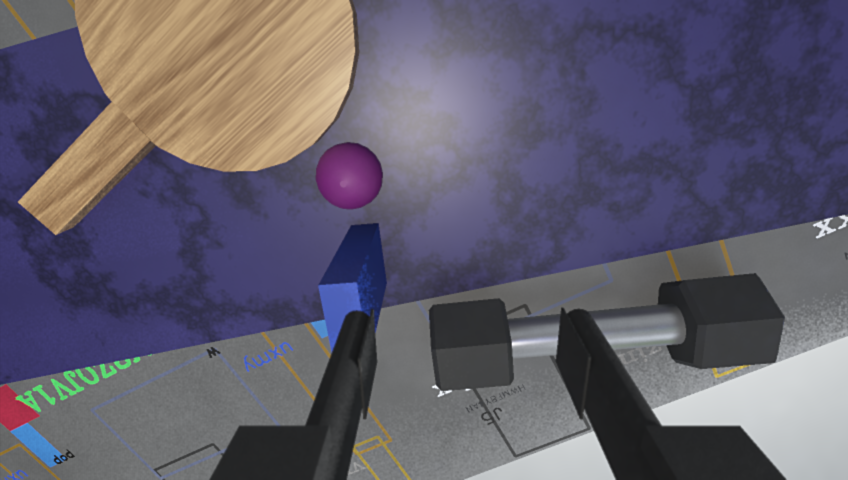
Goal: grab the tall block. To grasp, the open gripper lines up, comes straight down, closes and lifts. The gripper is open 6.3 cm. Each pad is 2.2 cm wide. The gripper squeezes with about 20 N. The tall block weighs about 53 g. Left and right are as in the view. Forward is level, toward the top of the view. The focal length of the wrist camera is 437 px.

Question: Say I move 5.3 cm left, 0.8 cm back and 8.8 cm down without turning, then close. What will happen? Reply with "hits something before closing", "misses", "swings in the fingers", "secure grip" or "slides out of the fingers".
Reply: secure grip
